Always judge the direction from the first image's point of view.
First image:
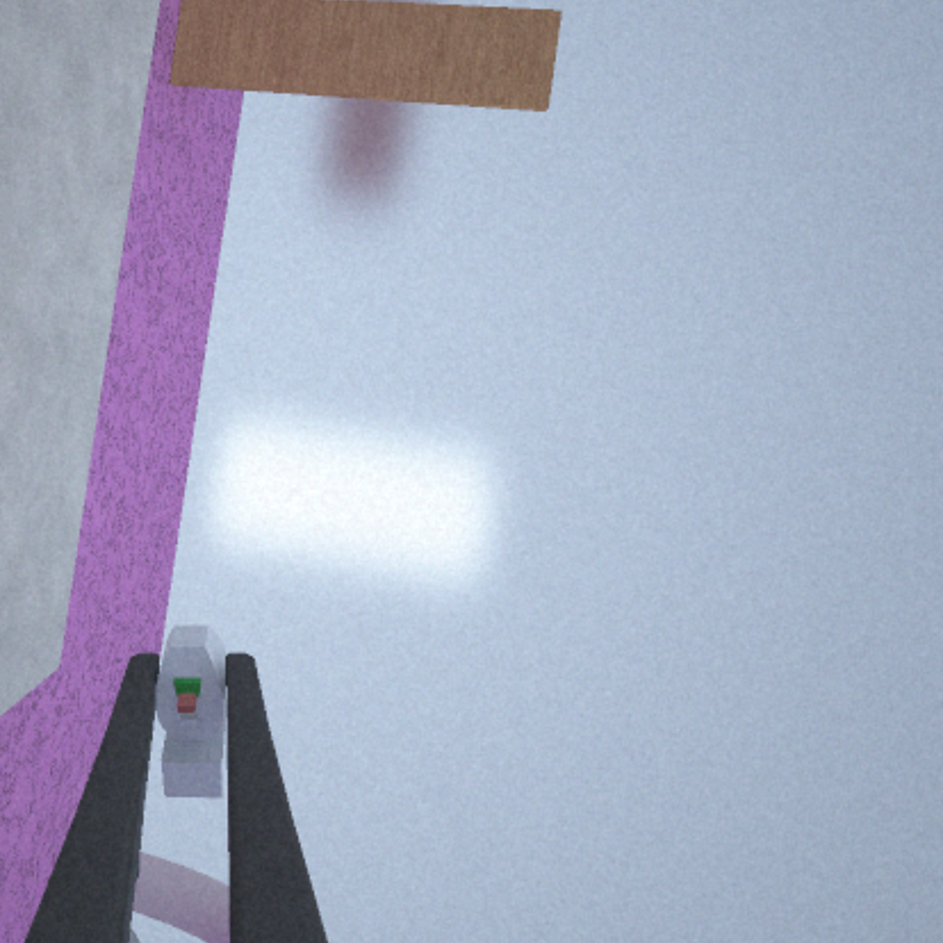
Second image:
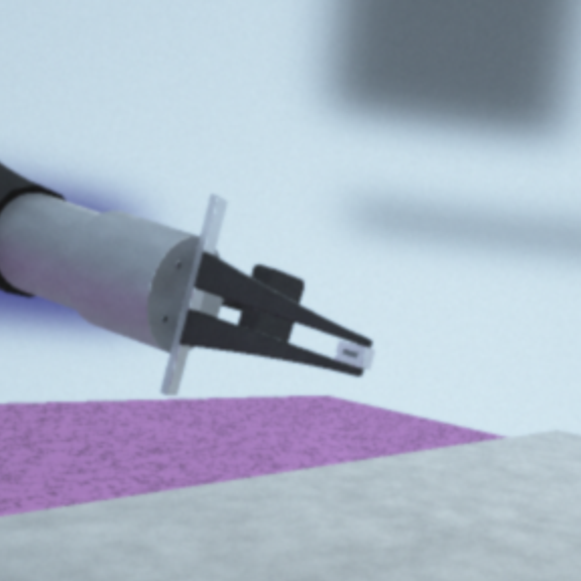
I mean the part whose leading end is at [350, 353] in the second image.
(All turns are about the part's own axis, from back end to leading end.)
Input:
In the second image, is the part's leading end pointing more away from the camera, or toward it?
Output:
toward
